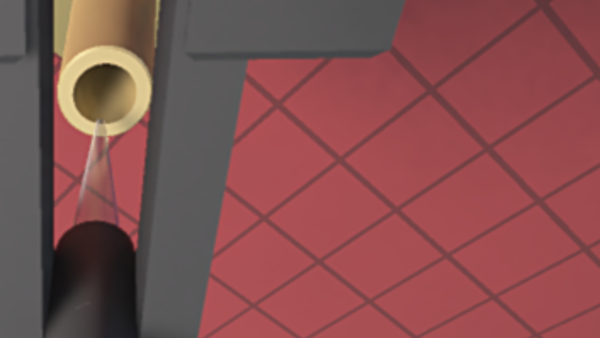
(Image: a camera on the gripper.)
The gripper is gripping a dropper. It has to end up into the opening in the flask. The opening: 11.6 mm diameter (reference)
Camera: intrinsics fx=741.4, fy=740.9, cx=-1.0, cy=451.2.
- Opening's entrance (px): [104, 94]
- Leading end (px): [100, 123]
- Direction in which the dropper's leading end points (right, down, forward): [0.11, -0.73, 0.67]
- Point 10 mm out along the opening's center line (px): [101, 126]
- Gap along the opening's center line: 3.7 mm
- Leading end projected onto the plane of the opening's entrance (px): [102, 112]
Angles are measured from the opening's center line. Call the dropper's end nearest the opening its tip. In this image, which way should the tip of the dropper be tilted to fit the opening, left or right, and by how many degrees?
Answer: Right, 2 degrees
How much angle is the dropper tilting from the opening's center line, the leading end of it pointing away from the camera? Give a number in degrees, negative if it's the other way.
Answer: +9
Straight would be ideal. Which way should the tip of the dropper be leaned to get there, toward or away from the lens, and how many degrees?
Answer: Toward the lens, 9°
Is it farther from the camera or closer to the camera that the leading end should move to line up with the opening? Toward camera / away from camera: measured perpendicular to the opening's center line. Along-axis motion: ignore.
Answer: Closer
